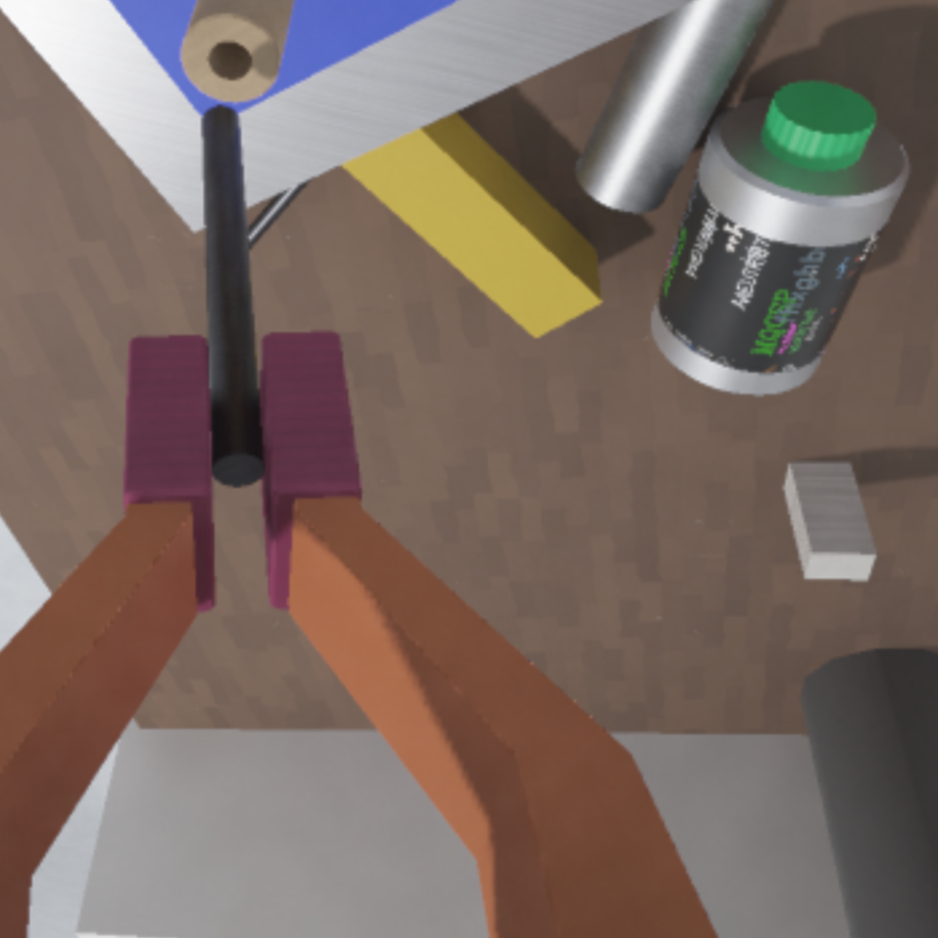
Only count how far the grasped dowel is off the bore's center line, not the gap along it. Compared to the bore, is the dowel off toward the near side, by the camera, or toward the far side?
Toward the far side, 4.8 mm.

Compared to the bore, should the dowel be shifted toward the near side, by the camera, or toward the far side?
Toward the near side, 4.8 mm.

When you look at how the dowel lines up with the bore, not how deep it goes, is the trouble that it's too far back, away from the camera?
Yes

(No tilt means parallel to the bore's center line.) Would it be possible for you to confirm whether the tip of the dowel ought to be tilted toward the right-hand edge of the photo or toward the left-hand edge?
It ought to be tilted toward the right-hand edge.

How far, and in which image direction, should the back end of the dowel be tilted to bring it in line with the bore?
10° to the left

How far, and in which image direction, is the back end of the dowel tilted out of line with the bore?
10° to the right
